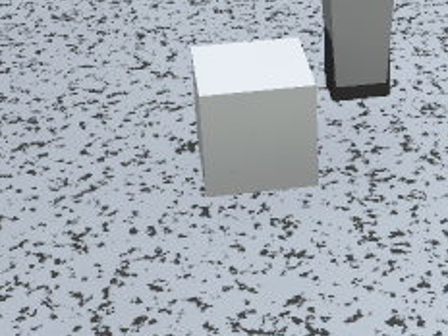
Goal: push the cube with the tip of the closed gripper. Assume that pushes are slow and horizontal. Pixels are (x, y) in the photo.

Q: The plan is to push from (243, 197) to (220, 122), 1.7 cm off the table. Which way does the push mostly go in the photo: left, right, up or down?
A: up

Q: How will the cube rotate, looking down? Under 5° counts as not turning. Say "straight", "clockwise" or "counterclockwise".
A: clockwise
